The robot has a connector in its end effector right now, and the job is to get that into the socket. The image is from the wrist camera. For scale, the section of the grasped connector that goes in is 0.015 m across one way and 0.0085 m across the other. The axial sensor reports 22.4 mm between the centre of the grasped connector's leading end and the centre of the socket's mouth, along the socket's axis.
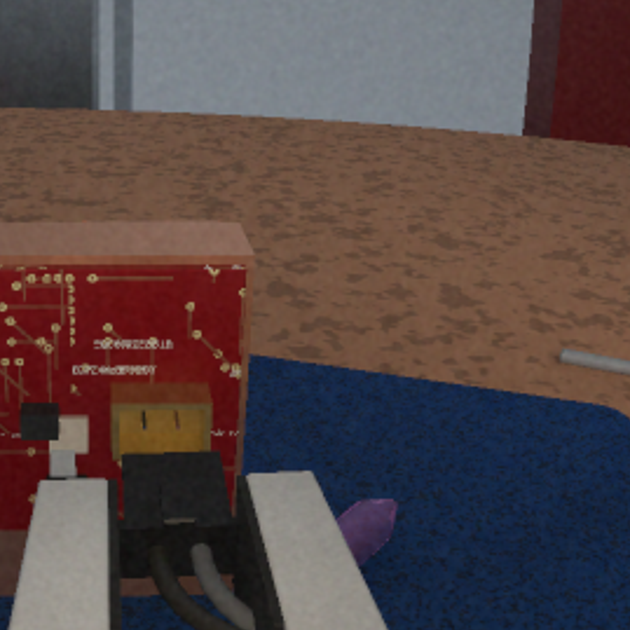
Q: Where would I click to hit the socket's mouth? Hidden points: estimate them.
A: (161,432)
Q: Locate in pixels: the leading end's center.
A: (170,473)
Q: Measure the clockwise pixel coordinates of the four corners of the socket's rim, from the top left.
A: (118,410), (205,409), (203,452), (118,453)
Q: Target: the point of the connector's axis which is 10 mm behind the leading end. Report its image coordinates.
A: (174,513)
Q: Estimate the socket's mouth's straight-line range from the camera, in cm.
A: 17.2 cm
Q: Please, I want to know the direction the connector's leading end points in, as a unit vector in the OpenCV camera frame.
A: [-0.03, -0.45, 0.89]
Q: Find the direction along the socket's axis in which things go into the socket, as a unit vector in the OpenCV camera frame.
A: [-0.03, -0.38, 0.92]
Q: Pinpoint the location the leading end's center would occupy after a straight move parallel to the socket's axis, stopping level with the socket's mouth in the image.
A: (162,408)
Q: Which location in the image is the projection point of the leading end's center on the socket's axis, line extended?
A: (169,499)
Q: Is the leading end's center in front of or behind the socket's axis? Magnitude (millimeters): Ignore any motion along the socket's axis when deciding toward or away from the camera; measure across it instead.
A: 4.8 mm in front
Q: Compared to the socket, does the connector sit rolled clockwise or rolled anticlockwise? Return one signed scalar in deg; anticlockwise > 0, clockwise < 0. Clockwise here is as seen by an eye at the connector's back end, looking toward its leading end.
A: 1
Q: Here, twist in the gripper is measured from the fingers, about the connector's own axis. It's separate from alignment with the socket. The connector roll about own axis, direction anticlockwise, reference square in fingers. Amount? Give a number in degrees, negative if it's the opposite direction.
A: 0
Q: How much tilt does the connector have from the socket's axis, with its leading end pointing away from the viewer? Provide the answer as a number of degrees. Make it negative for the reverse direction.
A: -4
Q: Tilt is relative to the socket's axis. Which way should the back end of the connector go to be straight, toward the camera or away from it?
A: Toward the camera, by 4°.
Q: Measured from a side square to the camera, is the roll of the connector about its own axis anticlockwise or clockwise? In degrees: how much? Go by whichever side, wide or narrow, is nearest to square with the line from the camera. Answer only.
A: 5° clockwise
